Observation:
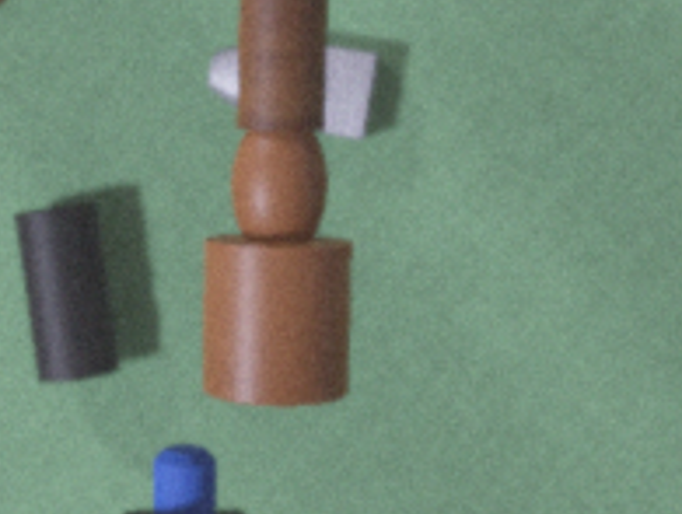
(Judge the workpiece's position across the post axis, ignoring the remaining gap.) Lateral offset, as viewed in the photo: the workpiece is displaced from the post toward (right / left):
Right

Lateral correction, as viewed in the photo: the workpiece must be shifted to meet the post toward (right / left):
Left

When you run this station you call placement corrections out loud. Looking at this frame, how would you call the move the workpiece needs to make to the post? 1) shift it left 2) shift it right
1
